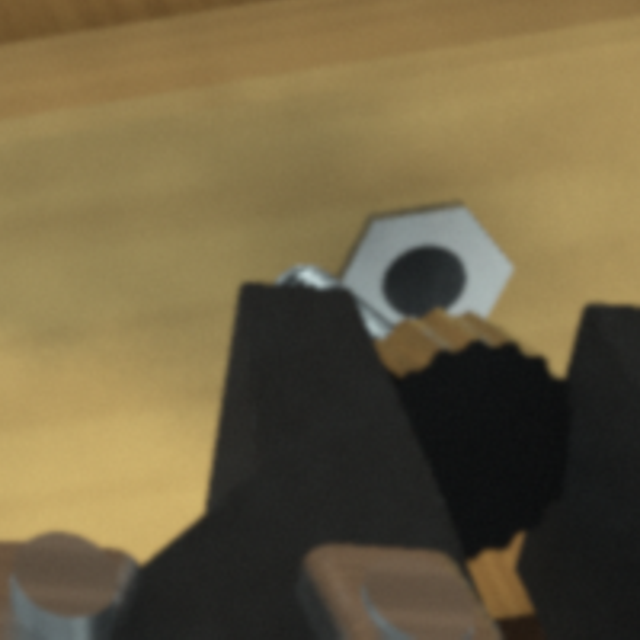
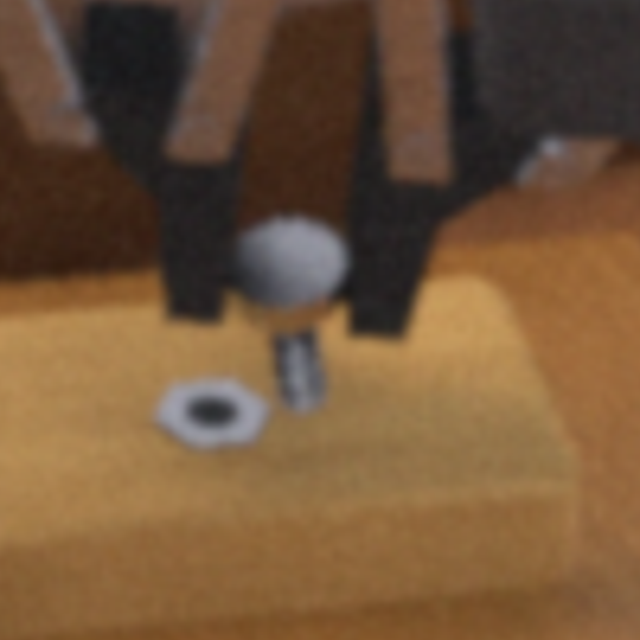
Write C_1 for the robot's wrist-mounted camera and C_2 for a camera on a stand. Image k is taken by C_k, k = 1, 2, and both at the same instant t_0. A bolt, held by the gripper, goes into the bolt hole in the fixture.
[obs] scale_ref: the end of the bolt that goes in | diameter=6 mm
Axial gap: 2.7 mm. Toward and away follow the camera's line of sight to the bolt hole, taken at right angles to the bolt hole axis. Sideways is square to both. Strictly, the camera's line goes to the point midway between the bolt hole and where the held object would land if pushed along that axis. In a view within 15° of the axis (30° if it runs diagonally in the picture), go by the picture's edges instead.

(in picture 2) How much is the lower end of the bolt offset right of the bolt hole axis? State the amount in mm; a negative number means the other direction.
+10.4

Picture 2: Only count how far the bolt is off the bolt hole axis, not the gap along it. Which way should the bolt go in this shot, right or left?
It should go left.

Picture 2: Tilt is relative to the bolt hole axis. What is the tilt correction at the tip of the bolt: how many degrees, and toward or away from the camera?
10° toward the camera

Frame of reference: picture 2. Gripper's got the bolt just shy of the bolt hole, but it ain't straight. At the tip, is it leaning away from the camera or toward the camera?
Away
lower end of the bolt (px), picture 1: (301, 300)
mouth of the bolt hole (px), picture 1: (424, 282)
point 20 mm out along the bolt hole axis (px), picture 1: (548, 461)
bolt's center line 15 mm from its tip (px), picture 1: (412, 398)
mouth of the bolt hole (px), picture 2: (212, 411)
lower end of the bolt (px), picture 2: (303, 395)
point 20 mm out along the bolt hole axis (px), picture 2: (220, 271)
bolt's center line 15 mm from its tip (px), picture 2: (289, 305)
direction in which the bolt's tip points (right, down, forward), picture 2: [0.11, 0.71, 0.69]
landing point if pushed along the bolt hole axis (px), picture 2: (301, 414)
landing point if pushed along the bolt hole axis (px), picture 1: (290, 279)

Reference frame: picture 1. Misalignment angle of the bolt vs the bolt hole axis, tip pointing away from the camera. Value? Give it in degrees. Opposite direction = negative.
+3

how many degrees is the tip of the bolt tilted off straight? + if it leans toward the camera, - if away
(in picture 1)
-3°
